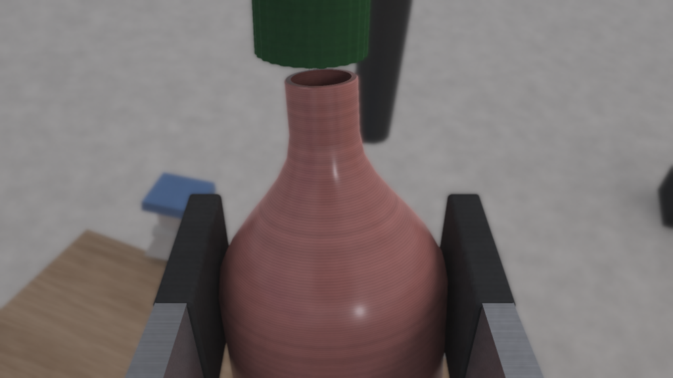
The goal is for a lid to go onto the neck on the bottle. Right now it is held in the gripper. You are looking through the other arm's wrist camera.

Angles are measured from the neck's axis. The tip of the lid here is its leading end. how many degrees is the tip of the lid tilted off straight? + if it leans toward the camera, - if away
-3°

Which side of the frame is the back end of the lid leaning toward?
Right

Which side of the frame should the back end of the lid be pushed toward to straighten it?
Left

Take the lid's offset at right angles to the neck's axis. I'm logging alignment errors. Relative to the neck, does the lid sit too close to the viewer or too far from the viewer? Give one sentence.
It sits too far from the viewer.

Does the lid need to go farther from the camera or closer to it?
Closer to the camera, by 3.2 mm.

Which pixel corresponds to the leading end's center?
(311, 51)

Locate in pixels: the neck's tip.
(321, 77)

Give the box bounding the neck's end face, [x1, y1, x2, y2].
[283, 67, 358, 88]

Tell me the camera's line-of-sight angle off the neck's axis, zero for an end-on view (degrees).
75

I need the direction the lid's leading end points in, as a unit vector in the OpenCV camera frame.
[-0.02, 0.87, 0.50]

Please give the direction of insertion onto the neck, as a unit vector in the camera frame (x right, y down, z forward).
[0.05, 0.89, 0.45]

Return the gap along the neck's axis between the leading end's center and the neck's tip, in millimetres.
3.3

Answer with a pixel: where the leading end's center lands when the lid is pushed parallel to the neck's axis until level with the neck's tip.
(312, 72)
